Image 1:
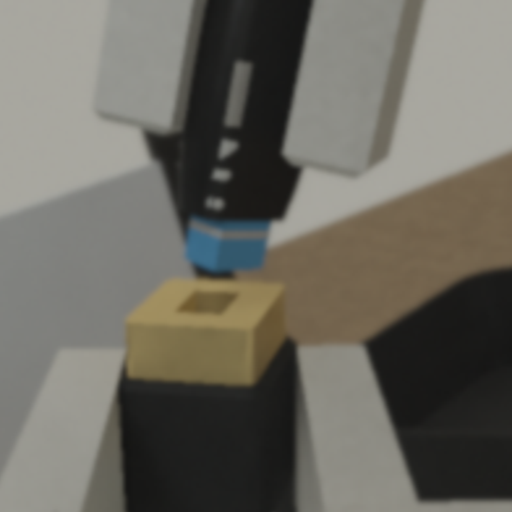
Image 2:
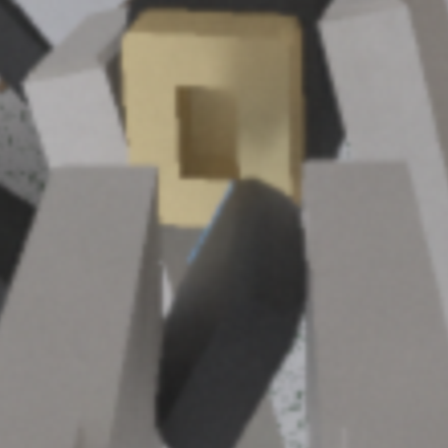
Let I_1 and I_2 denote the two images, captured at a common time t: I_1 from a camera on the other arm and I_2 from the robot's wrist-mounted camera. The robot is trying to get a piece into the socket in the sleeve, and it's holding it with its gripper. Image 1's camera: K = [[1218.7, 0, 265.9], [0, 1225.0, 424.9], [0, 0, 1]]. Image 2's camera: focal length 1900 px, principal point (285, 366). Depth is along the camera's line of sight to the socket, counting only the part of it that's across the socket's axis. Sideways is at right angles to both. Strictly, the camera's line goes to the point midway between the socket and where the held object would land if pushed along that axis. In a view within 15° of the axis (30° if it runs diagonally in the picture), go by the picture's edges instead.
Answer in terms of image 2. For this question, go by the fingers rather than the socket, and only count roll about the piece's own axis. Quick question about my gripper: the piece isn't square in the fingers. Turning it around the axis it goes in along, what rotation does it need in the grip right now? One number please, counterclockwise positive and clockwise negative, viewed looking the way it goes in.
29°
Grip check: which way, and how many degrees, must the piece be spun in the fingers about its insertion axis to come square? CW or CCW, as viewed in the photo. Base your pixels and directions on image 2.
CCW 29°
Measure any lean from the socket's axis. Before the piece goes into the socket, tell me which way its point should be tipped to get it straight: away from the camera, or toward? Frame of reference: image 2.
Toward
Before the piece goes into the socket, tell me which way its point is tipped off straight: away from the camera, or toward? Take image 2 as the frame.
Away
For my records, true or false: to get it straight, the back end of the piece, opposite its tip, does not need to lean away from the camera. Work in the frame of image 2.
False
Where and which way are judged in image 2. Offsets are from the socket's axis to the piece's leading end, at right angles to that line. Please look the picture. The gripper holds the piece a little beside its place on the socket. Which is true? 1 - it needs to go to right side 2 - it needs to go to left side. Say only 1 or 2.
2
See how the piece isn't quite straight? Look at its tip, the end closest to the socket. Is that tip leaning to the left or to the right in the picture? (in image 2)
Left
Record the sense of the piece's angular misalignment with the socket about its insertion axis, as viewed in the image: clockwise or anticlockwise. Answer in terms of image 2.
clockwise
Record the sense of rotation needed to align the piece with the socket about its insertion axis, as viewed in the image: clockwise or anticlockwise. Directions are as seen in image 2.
anticlockwise
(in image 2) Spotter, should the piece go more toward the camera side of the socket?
Yes
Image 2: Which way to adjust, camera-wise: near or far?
Near.
